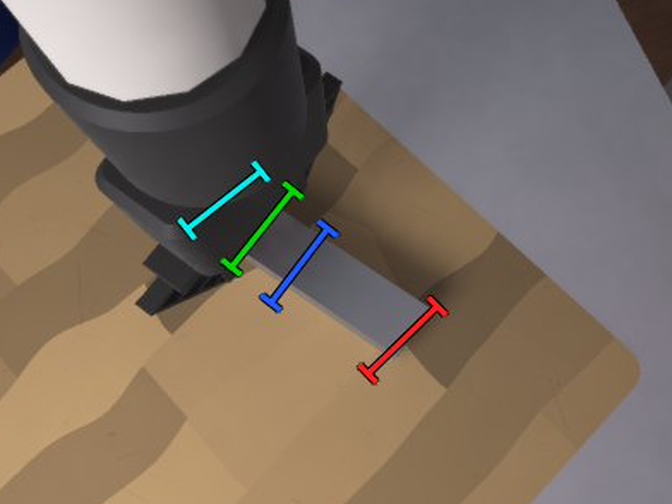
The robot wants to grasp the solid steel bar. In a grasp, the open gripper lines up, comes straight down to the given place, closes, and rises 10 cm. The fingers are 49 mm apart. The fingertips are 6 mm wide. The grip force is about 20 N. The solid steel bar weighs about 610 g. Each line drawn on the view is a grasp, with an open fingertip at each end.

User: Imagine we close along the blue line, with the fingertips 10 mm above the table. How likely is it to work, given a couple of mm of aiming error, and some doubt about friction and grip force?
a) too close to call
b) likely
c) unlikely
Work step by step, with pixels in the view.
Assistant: Open fingertips: (270, 302) and (327, 228)
Way in: clear.
The fingers overlap it by 10 mm from their tips.
Width at the pads: 29 mm
Once gripped, the pads press on it head-on.
Weight: about 610 g
Center of mass: (304, 262), 1 mm horizontally from the middle of where it's gripped
The pads can hold that.
Answer: b
